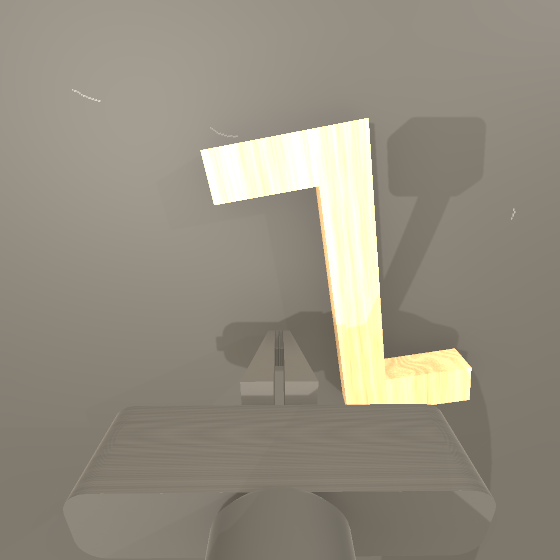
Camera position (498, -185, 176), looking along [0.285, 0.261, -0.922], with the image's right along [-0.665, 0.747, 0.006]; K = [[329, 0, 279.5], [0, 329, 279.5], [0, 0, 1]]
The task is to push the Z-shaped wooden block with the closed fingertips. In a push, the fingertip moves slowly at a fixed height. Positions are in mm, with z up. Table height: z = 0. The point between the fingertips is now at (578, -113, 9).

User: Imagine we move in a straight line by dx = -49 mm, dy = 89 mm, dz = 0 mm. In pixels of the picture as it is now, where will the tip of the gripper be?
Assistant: (436, 368)

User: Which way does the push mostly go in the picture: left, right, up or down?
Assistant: right

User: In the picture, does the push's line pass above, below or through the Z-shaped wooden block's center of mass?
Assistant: Below it

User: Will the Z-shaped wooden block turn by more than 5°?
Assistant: Yes

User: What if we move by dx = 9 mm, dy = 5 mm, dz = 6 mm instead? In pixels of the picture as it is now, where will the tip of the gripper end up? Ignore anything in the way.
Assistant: (275, 358)
